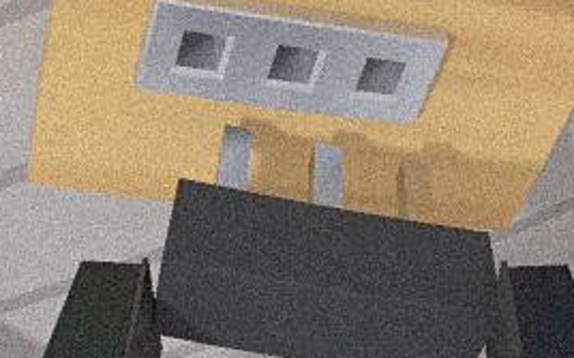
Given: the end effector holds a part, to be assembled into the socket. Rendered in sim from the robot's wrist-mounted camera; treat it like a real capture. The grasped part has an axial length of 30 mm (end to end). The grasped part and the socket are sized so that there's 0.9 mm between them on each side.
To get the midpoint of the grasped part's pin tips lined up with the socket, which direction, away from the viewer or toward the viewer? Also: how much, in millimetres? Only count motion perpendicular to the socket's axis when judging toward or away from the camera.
13 mm toward

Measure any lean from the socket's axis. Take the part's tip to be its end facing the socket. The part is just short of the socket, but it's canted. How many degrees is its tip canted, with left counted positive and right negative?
-9.2°

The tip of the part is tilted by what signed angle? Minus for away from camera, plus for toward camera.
-4.5°

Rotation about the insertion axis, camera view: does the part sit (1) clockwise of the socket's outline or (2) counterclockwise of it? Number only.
2

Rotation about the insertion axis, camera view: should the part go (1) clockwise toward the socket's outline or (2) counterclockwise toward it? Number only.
1

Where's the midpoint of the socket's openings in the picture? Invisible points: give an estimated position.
[293, 68]

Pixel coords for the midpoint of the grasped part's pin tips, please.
[325, 154]

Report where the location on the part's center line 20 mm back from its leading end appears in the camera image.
[324, 263]

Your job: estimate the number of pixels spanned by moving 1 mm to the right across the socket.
7.9

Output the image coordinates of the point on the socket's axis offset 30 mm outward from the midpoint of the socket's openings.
[334, 242]

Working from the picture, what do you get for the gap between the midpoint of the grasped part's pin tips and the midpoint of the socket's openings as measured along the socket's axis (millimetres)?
3

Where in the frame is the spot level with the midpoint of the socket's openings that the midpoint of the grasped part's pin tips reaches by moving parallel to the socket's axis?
[321, 140]

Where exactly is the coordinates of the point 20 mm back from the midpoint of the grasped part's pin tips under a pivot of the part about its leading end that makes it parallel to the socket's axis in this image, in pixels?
[353, 266]

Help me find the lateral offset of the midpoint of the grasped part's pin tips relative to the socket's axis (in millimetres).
13
